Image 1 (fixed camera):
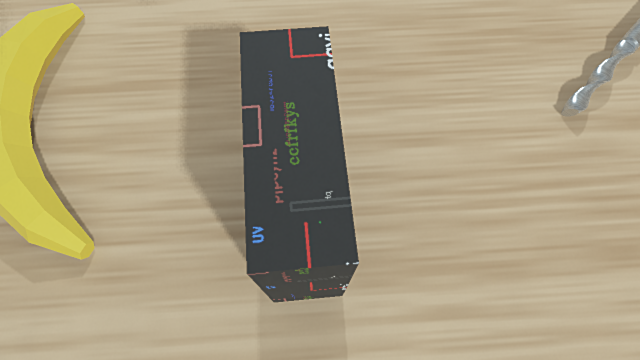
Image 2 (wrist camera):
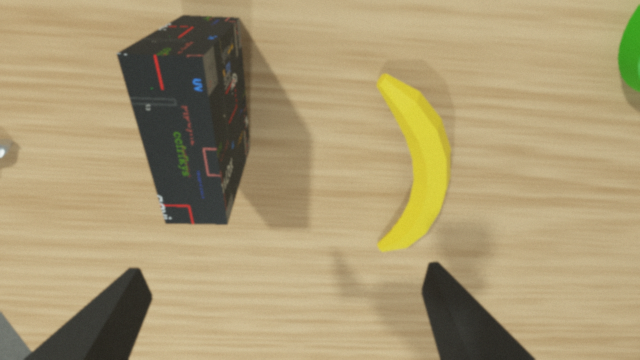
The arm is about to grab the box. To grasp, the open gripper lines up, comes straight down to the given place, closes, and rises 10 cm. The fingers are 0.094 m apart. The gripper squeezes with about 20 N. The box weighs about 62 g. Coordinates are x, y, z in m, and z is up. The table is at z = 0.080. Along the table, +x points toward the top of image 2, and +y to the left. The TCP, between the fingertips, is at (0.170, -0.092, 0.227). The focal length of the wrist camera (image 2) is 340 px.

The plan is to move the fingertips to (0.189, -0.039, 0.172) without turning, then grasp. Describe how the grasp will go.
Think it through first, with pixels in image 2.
Open fingertips: (59, 151) and (276, 148)
Their height above the table: 0.092 m
Way in: clear.
Between the pads: nothing. They close 0.008 m short of it.
Answer: The fingers miss it, and close on air.
